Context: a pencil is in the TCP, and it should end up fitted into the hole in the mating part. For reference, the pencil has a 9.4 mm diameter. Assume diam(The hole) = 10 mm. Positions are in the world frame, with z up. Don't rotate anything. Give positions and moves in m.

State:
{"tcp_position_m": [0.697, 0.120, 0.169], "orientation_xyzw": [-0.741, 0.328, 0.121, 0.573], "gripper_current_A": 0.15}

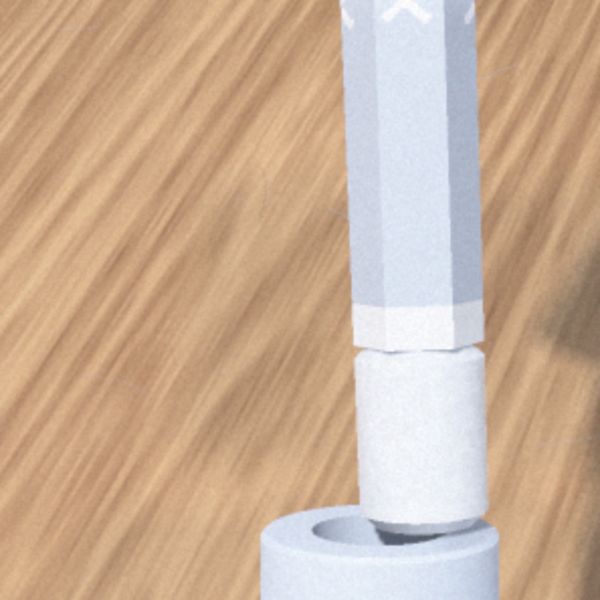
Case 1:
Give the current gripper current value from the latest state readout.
0.15 A
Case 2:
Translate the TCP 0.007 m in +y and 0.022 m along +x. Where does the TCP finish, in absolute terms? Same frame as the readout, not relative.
[0.719, 0.127, 0.169]
